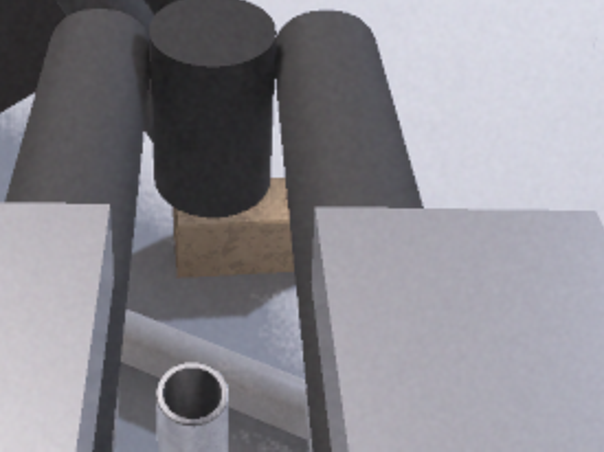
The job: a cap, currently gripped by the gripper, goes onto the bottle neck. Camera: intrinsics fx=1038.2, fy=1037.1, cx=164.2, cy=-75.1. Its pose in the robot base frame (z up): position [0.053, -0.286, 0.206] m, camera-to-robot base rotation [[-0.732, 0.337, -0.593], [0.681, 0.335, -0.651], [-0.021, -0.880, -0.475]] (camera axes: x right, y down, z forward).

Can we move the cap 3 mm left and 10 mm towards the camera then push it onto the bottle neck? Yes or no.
Yes. It's already straight, so go ahead.
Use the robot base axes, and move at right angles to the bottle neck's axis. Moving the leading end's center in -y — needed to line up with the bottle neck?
No
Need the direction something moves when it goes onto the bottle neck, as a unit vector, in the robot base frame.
[0.00, 0.00, -1.00]
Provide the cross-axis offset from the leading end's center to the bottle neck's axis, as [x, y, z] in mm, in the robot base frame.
[8.7, 4.8, 0.0]
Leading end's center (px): (212, 177)
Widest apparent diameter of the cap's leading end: 116 px
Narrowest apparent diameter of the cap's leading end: 80 px
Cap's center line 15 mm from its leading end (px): (212, 87)
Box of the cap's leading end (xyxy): [154, 139, 270, 219]
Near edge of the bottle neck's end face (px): (192, 425)
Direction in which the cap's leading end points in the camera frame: [0.02, 0.88, 0.48]
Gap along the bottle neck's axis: 31 mm
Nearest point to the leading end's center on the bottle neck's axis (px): (190, 229)
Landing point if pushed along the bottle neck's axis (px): (212, 336)
